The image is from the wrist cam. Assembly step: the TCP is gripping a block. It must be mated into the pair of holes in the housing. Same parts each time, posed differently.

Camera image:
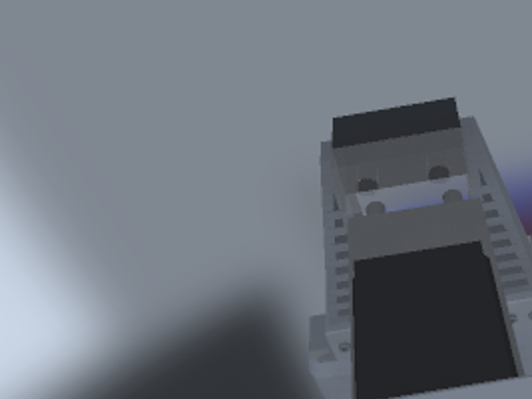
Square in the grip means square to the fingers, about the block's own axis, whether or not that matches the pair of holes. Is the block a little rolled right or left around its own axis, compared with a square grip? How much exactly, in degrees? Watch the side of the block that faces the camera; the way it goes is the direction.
0°

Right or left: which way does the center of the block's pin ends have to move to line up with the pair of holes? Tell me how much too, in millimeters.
2.2 mm left

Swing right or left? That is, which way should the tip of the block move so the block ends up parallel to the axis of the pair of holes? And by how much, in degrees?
1° right

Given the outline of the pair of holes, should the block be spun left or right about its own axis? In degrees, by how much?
2° left

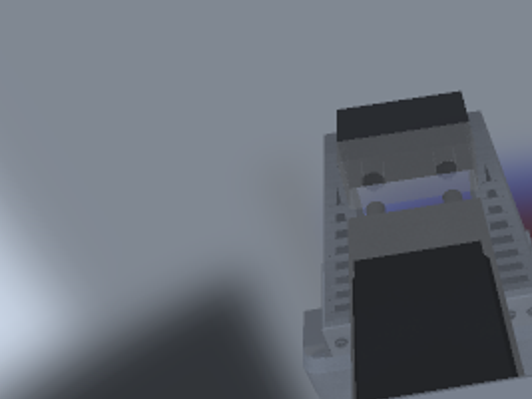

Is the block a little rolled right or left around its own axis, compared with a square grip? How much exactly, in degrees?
0°

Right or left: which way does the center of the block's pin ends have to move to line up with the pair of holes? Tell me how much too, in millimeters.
0.0 mm

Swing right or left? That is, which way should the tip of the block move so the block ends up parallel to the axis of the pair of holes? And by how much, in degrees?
0°

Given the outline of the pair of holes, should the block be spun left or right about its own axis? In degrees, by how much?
0°

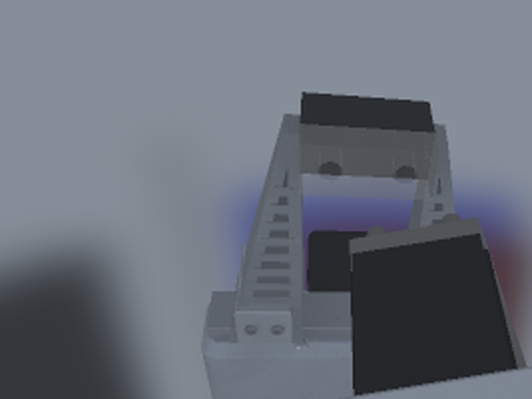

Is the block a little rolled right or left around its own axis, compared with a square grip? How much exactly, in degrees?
0°

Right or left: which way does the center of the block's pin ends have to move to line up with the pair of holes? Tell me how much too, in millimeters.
10.0 mm left

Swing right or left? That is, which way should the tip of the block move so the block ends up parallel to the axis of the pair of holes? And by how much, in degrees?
1° right

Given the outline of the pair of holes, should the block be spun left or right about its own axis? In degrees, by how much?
14° right
